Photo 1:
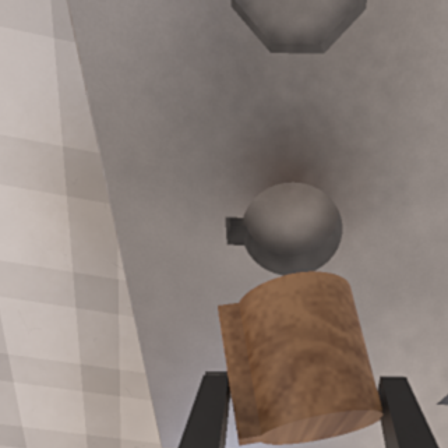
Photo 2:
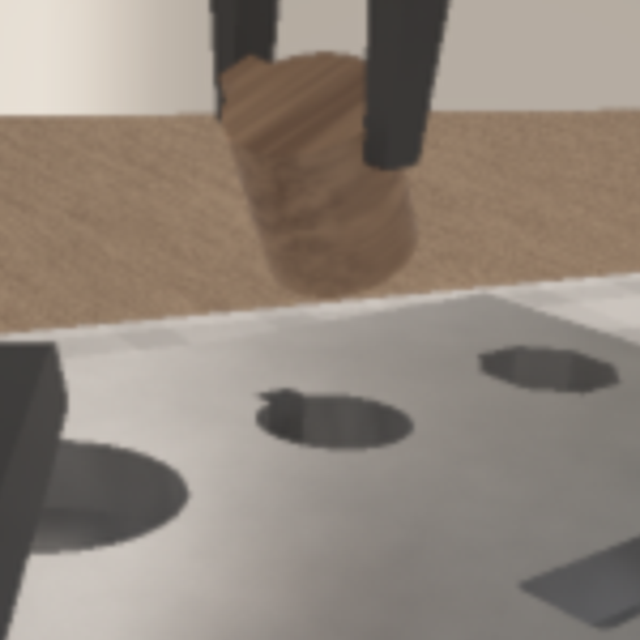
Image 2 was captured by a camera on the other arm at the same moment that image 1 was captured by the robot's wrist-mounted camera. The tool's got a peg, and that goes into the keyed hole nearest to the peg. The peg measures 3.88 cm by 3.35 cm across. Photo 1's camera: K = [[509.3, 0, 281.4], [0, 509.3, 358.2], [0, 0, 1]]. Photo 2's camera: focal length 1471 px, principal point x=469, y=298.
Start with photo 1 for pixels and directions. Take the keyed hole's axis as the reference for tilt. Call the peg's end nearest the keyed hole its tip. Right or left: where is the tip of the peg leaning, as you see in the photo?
left

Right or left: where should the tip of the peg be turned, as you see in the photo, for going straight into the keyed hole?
right

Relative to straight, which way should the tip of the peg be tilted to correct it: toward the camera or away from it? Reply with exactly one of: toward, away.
away

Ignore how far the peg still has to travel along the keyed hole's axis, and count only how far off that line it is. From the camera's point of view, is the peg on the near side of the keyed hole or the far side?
The far side.
